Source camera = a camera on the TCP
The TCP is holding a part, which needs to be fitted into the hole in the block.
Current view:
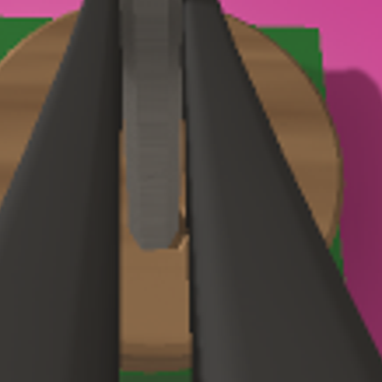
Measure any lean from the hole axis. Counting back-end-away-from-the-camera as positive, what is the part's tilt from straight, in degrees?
6 degrees
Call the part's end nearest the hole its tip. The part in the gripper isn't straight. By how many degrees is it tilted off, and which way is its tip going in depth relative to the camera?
6°, tip toward the camera
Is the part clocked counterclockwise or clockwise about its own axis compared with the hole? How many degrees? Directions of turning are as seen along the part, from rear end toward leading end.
Counterclockwise, 1 degree
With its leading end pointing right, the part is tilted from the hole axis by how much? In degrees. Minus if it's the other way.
+5
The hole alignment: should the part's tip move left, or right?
Right
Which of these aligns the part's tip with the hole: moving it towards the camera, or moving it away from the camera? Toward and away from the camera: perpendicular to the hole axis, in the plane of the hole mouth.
Away
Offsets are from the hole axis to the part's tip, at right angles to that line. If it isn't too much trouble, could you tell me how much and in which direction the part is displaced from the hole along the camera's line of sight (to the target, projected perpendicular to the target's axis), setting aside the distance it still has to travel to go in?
4.4 mm toward the camera
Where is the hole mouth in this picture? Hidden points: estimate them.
(165, 224)
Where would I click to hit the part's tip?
(153, 231)
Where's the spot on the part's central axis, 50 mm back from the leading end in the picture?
(151, 7)
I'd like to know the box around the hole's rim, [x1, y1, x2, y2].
[140, 203, 189, 246]
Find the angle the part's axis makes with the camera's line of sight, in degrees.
28 degrees
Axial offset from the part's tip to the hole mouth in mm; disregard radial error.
7.8 mm
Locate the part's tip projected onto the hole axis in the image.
(169, 204)
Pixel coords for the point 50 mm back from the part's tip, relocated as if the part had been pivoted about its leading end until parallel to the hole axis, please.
(182, 54)
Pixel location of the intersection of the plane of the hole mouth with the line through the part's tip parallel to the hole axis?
(150, 250)
